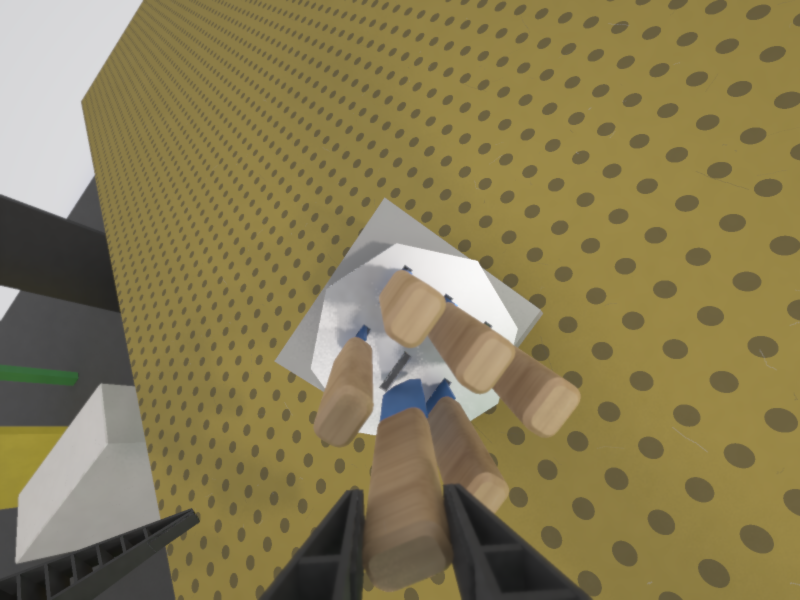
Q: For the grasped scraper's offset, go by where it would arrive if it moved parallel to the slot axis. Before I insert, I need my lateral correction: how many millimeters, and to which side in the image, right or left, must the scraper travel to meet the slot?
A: 2 mm, left

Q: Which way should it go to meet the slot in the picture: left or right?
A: Left

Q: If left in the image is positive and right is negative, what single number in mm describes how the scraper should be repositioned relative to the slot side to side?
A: +2 mm

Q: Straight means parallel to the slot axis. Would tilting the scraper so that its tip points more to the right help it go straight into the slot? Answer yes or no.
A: no

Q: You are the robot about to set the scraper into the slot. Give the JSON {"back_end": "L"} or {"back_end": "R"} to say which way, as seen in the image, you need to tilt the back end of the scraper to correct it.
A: {"back_end": "R"}

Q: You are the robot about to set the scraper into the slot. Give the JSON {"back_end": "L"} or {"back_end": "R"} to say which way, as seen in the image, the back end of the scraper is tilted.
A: {"back_end": "L"}

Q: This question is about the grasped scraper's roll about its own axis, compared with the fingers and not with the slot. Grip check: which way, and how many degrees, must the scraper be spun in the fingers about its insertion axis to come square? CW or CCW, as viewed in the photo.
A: CW 23°

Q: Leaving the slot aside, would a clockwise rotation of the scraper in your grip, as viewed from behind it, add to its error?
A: No

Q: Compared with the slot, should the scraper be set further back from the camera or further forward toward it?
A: Further forward

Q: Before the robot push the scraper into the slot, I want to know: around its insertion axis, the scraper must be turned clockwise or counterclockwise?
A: Counterclockwise

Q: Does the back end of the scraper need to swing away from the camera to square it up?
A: Yes

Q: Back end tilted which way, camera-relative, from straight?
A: Toward the camera.
